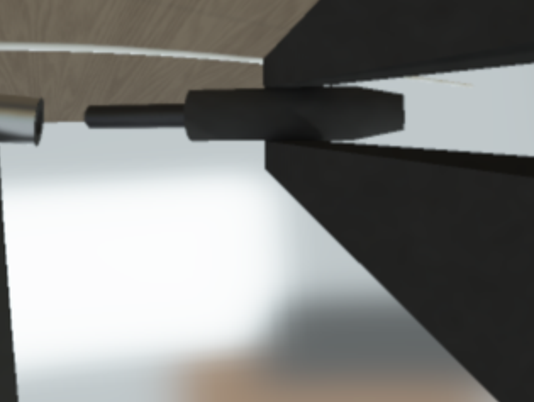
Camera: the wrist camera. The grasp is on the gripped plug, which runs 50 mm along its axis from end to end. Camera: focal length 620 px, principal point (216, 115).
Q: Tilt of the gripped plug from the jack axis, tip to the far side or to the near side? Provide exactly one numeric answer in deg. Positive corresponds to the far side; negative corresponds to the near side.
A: 20
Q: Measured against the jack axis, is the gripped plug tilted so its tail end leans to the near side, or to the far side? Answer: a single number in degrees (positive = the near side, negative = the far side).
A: 20
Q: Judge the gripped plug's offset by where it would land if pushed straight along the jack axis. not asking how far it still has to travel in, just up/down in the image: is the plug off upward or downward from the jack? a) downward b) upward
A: b
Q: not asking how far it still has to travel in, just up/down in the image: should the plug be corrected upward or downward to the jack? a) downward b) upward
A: a
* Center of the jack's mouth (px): (39, 122)
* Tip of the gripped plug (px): (87, 117)
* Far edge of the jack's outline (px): (41, 122)
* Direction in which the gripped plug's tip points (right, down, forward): [-0.97, 0.02, 0.24]
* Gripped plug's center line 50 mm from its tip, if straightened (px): (377, 145)
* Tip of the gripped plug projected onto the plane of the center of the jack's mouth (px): (40, 112)
